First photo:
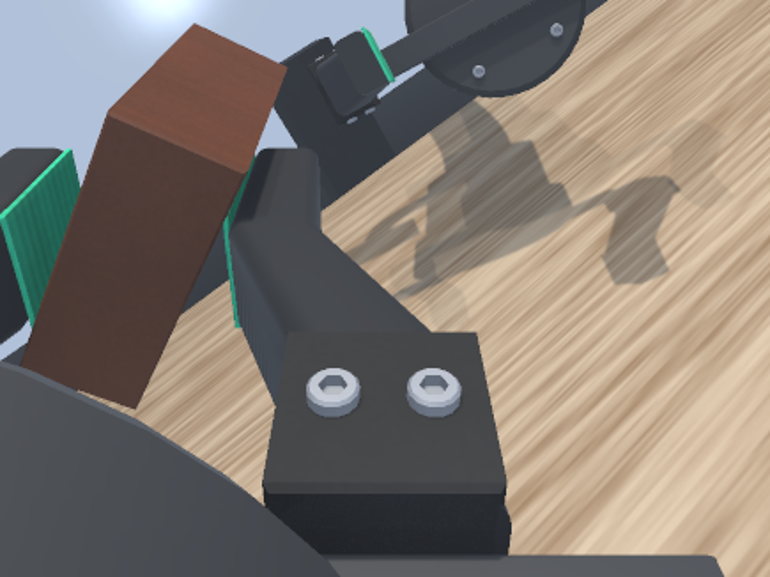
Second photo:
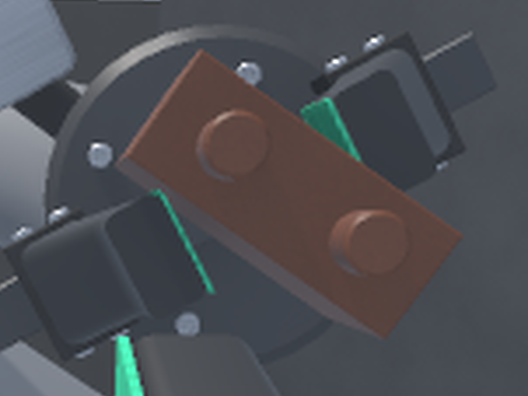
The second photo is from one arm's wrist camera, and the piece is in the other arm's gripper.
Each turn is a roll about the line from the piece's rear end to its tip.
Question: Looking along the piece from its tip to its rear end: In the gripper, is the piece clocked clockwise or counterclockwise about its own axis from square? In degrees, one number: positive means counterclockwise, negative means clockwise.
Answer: 27
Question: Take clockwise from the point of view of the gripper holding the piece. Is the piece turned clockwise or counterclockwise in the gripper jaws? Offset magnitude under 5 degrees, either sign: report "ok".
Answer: clockwise
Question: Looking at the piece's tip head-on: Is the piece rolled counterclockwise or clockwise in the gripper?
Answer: counterclockwise
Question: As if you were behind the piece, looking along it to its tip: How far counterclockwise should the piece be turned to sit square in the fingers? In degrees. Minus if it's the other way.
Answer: 27
